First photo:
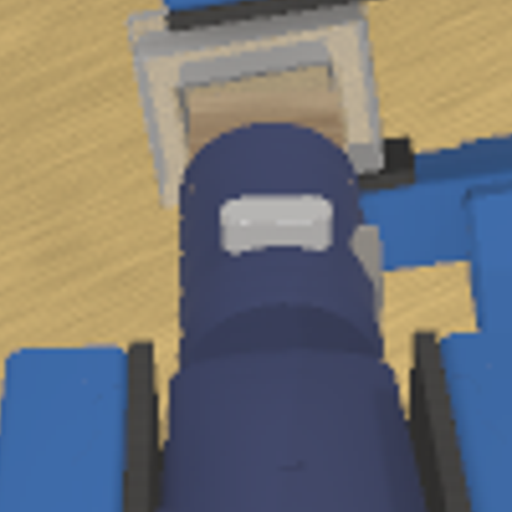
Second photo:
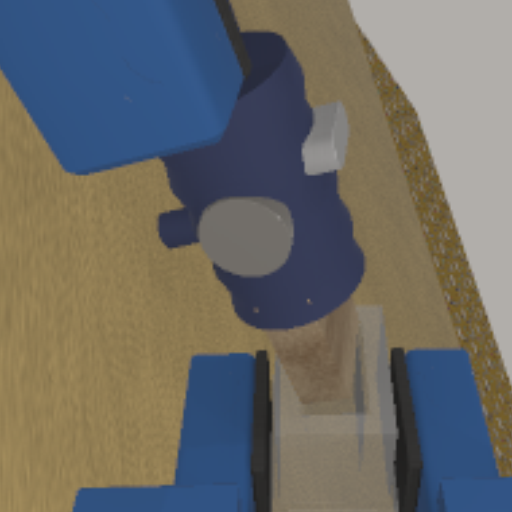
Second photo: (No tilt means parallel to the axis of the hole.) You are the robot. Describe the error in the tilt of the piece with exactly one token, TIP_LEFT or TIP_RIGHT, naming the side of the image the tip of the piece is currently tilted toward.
TIP_RIGHT
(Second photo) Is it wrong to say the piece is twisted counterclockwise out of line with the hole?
Yes
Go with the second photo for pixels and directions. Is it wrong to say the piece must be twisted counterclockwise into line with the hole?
No
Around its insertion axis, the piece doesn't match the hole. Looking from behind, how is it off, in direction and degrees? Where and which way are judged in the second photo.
Clockwise by 8°
